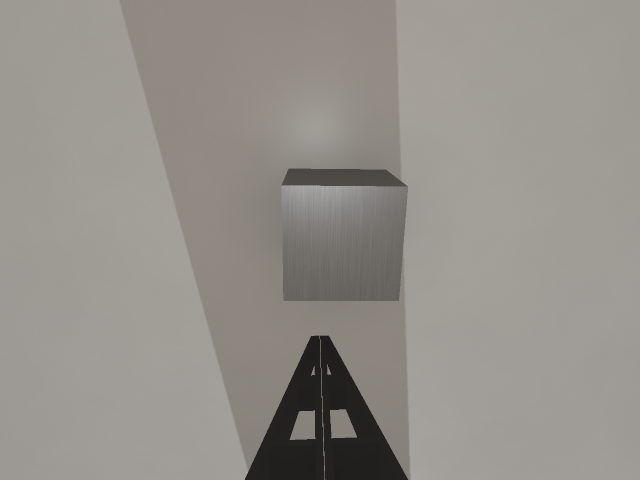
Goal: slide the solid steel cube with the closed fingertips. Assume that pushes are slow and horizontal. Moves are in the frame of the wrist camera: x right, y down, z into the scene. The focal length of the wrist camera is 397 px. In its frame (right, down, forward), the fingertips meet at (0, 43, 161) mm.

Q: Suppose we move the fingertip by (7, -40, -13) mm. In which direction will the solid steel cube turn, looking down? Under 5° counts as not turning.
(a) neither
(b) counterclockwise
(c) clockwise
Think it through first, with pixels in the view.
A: The push goes from (320, 346) to (338, 248).
In the view, it goes mostly up.
The center of mass is at (339, 229). Projected to the push's height, it's at (340, 236).
The push's line passes through the center of mass.
Pushing up, through the center of mass, slides it with almost no turn.
Answer: a

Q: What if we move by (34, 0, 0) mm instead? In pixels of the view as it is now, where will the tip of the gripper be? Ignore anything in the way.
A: (403, 346)

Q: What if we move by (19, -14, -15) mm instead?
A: (372, 320)
